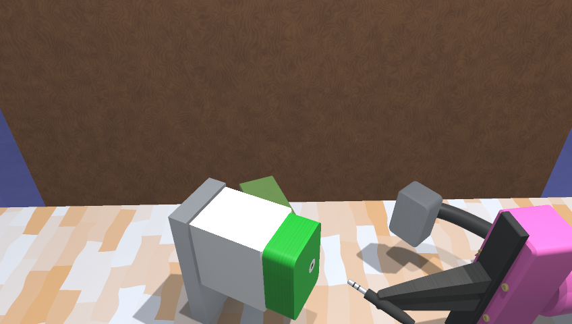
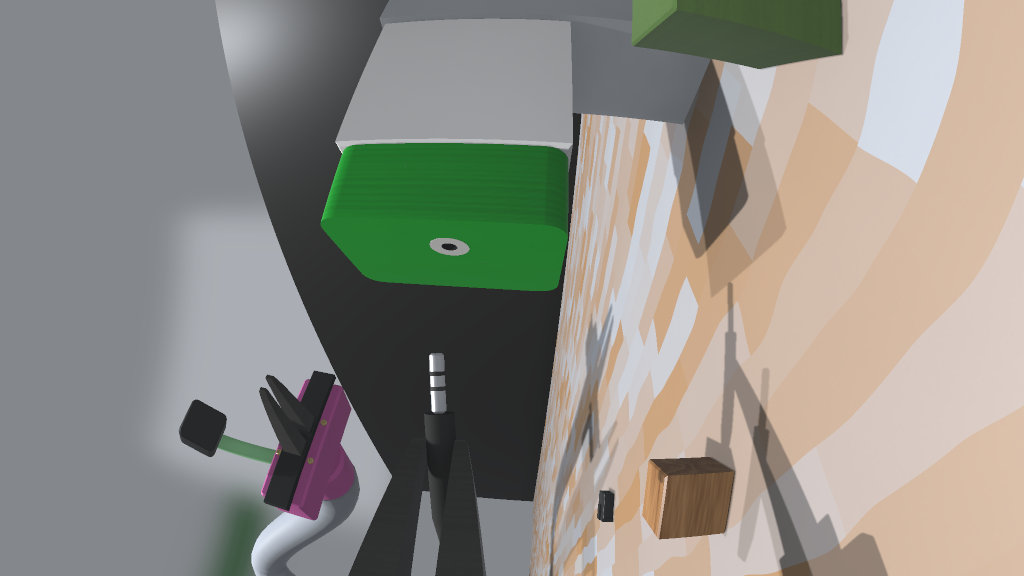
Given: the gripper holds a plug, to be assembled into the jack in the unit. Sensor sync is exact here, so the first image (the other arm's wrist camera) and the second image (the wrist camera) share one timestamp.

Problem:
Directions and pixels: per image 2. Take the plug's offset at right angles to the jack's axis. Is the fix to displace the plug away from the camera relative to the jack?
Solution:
No

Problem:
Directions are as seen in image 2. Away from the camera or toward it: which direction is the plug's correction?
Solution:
Toward the camera.

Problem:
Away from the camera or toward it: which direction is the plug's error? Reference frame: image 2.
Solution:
Away from the camera.

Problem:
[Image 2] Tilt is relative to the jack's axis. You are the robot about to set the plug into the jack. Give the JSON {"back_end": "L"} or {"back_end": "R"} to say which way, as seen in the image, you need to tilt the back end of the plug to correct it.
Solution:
{"back_end": "L"}

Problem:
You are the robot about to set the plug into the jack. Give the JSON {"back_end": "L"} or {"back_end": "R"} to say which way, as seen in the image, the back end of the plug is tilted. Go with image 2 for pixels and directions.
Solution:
{"back_end": "R"}

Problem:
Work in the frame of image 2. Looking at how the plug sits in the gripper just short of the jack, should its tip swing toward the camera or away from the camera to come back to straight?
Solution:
Its tip should swing 10° away from the camera.
